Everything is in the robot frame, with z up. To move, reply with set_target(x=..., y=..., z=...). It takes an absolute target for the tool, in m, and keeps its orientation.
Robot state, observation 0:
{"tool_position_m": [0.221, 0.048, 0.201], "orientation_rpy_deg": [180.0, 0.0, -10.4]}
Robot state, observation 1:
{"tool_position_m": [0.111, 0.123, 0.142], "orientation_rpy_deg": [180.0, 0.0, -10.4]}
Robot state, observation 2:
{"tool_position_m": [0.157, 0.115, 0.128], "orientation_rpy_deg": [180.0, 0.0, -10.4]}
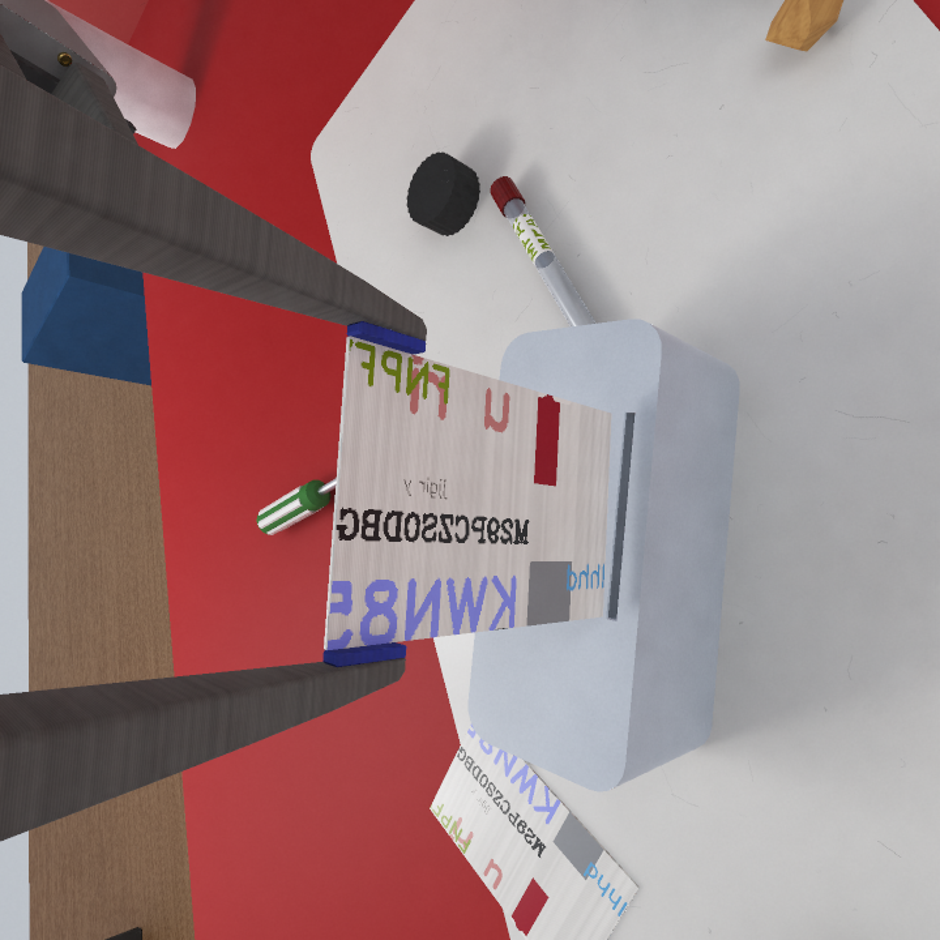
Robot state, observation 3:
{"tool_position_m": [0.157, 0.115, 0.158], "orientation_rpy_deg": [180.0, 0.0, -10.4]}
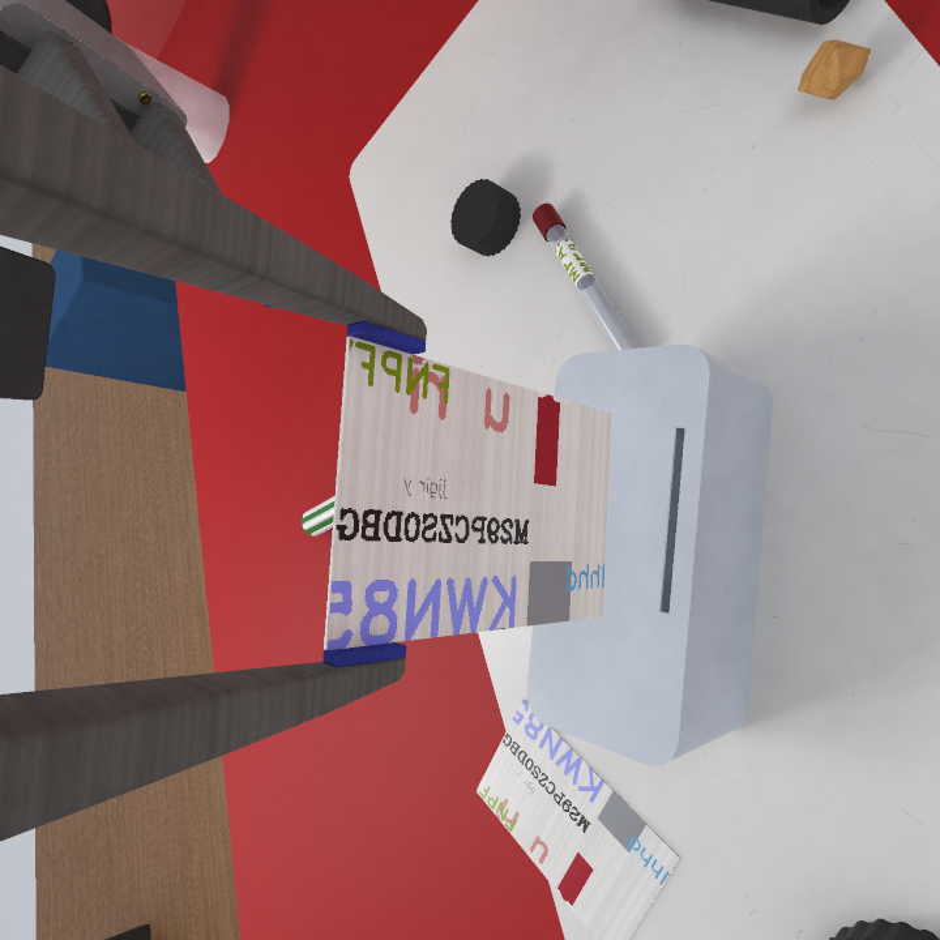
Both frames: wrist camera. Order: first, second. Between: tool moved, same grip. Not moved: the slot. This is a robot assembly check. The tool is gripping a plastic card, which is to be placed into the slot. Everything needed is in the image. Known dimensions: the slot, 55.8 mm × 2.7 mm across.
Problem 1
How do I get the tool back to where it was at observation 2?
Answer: set_target(x=0.157, y=0.115, z=0.128)
